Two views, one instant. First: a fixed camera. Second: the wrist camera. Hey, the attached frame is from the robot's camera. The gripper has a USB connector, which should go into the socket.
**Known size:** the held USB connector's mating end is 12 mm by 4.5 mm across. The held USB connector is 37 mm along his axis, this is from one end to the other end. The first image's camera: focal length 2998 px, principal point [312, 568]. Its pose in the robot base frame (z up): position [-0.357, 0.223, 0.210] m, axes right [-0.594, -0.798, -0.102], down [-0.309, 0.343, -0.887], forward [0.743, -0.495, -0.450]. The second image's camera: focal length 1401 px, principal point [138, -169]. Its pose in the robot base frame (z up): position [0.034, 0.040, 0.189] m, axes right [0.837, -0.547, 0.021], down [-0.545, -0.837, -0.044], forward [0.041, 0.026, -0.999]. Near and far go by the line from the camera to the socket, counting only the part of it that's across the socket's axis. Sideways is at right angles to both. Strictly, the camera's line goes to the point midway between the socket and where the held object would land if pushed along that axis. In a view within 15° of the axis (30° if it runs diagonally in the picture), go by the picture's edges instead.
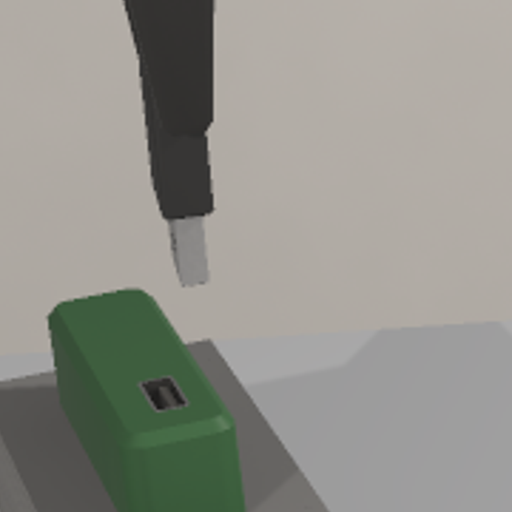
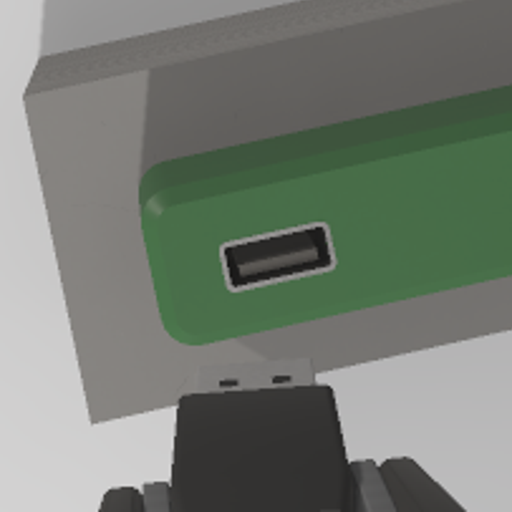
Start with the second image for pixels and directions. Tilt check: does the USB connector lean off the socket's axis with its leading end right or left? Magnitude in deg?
right, 4.9°
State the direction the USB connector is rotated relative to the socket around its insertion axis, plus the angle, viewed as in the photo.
clockwise, 6.6°
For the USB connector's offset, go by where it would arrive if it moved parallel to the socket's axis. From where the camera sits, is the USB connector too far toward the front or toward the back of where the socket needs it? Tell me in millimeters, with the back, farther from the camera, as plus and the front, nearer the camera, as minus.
+5 mm
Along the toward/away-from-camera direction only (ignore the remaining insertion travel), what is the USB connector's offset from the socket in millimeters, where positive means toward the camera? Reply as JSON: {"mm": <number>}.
{"mm": -5}
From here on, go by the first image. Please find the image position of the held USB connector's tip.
[190, 269]
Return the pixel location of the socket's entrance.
[163, 393]
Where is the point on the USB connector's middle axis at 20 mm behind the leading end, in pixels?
[178, 152]
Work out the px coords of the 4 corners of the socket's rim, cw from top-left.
[140, 383], [169, 377], [186, 404], [157, 410]
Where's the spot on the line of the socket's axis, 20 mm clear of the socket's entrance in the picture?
[147, 279]
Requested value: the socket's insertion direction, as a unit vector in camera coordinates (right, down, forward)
[0.10, 0.89, 0.45]
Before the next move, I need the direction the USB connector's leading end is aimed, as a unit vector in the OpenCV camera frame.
[0.07, 0.85, 0.52]
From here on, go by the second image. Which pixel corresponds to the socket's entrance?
[277, 256]
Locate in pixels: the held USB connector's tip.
[256, 382]
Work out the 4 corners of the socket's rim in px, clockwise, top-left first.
[223, 248], [323, 225], [332, 265], [231, 287]
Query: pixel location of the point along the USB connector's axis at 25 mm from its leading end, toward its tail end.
[262, 491]
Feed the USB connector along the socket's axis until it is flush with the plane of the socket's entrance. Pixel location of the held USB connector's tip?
[236, 316]
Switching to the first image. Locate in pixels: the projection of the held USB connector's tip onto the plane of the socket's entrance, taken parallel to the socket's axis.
[207, 401]
